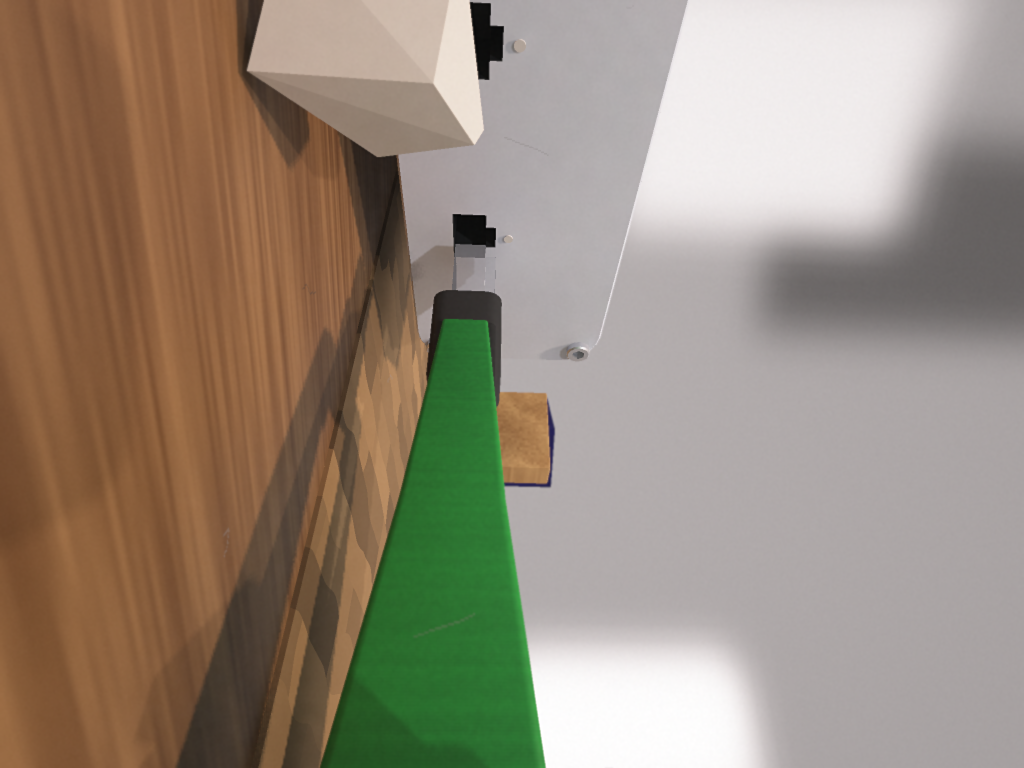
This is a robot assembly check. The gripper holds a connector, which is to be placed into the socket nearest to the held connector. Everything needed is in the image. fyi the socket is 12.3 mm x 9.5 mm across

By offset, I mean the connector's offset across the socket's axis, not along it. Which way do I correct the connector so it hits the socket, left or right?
left
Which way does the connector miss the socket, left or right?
right
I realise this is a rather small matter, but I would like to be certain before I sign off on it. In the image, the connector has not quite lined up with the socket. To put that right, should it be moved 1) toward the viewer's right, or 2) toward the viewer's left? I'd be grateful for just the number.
2
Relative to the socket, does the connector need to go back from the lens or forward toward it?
Forward toward the lens, 4 mm.
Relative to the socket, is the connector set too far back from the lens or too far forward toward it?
Too far back from the lens, 4 mm.
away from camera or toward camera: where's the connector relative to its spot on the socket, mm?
away from camera, 4 mm
